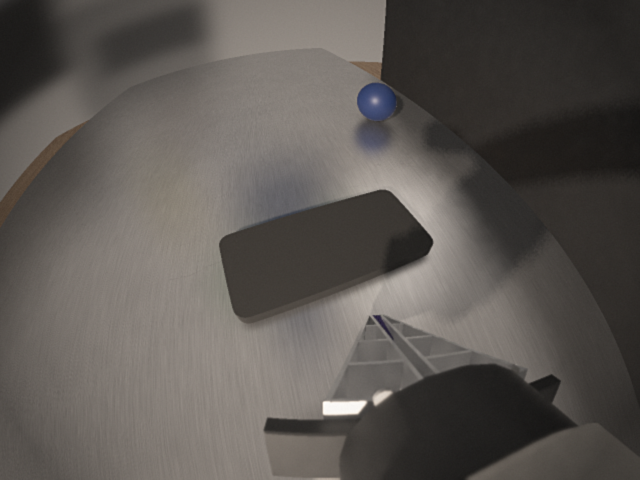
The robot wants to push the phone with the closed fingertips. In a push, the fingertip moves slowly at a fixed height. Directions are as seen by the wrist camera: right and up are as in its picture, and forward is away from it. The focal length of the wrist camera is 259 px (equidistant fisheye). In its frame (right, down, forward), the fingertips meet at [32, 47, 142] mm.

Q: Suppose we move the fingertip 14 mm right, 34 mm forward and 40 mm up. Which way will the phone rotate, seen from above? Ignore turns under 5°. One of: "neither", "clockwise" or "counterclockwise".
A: counterclockwise

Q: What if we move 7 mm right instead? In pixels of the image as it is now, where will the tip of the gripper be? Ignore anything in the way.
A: [387, 320]
